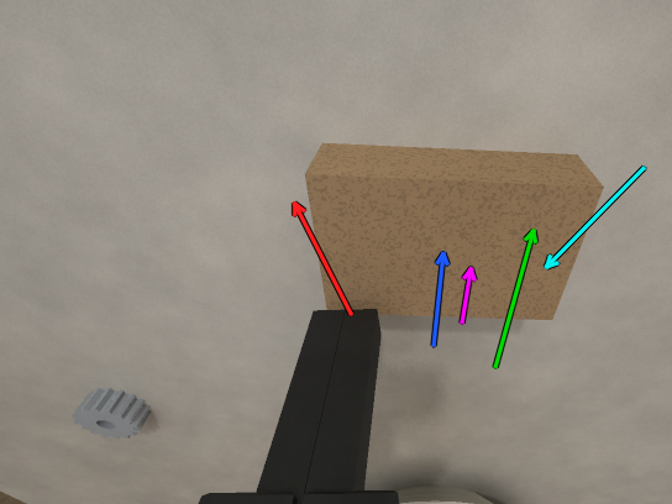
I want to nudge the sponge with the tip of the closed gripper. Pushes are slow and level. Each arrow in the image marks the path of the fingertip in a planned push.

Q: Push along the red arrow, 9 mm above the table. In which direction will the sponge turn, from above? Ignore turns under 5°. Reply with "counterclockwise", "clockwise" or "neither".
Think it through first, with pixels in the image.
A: The push goes from [351, 313] to [294, 203].
In the image, it goes mostly up.
The center of mass is at [445, 237]. Projected to the push's height, it's at [445, 231].
The push's line passes left of the center of mass.
Pushing up, left of the center of mass, turns it clockwise.
Answer: clockwise
